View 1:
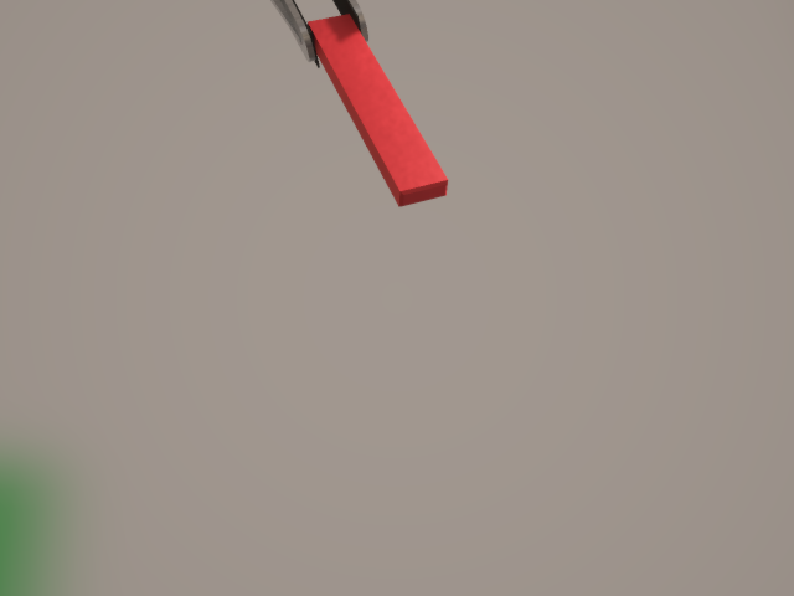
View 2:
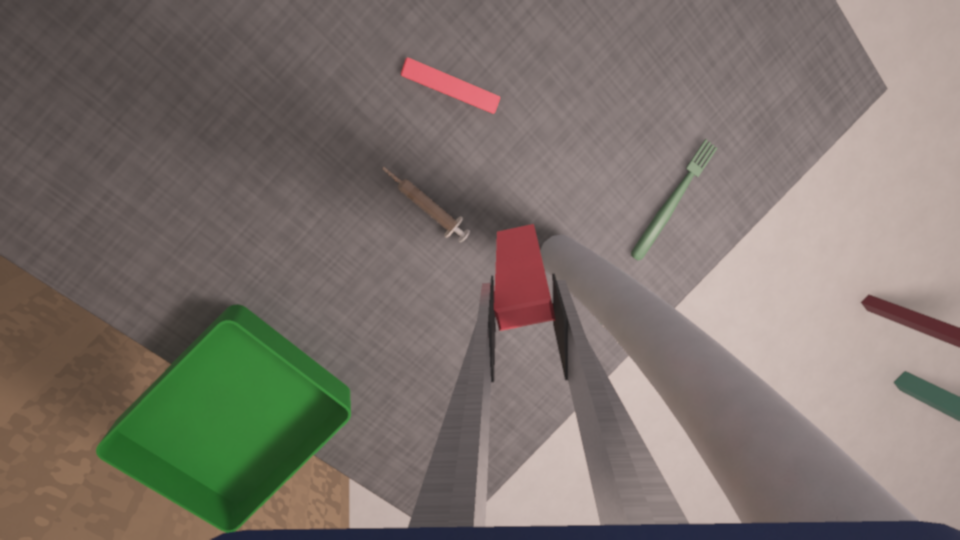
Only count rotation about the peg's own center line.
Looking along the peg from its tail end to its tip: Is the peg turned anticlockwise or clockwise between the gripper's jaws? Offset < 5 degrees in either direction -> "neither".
Anticlockwise
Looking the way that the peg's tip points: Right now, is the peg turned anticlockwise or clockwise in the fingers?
Anticlockwise
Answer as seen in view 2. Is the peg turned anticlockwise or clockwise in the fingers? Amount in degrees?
Anticlockwise, 10 degrees
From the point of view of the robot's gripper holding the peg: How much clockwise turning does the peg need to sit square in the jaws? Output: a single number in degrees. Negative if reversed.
10
